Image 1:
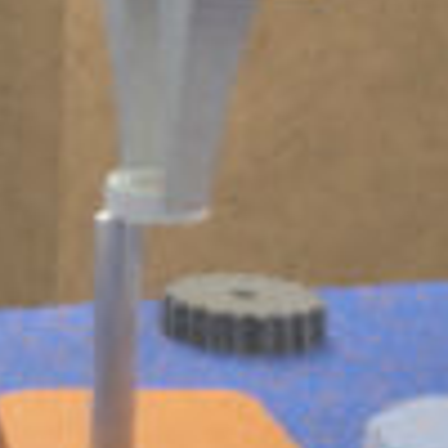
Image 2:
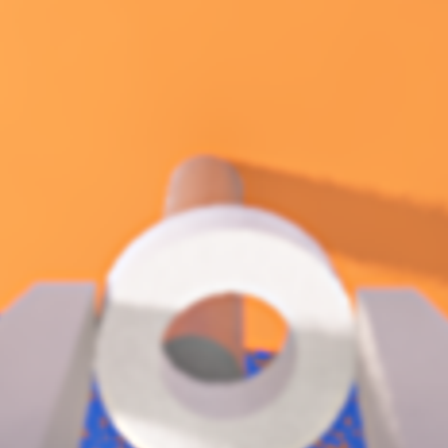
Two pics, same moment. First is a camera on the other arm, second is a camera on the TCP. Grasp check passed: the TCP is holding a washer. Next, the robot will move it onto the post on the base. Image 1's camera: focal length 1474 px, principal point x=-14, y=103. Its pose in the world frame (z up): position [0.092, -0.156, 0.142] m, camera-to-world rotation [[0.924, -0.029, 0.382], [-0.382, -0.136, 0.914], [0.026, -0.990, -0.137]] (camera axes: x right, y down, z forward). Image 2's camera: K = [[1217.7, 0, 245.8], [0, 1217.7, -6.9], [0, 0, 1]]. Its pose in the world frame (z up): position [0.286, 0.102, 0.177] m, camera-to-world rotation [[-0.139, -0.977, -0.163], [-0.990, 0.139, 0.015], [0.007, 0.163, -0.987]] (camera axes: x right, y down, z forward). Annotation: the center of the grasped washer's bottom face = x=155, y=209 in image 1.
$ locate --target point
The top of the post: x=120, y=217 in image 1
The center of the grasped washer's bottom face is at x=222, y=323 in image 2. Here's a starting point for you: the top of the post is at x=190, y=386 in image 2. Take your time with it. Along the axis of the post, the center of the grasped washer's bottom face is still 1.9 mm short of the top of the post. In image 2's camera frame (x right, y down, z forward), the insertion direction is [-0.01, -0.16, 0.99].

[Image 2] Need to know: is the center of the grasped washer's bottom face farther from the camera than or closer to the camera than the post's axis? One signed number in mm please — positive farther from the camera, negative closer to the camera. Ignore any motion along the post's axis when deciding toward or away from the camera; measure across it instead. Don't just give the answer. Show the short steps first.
Image 2: leading end at x=222, y=323, post at x=190, y=386
Image 1: leading end at x=155, y=209, post at x=120, y=217
Let g be the gap along the axis, d the offset away from image 2's camera, and s the offset to the right in image 2
s ≈ 2.5 mm
In image 2 it looks -5.3 mm out along the axis: 0.46 g + 0.89 d - 0.02 s = -5.3
In image 1 it looks 1.8 mm out along the axis: 0.98 g - 0.06 d - 0.2 s = 1.8
Solving: g = 1.9 mm, d = -6.9 mm
Answer: -6.9

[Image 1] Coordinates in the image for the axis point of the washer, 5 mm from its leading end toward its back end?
x=157, y=186

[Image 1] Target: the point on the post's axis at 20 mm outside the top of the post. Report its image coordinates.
x=124, y=122

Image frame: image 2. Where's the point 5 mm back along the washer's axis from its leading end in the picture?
x=227, y=351

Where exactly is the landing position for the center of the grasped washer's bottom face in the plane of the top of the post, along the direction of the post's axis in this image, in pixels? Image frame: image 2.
x=222, y=314

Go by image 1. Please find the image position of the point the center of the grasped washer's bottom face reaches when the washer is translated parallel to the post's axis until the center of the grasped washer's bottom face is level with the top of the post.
x=155, y=219

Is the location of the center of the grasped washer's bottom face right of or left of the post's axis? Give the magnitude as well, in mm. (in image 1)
right, 7.3 mm
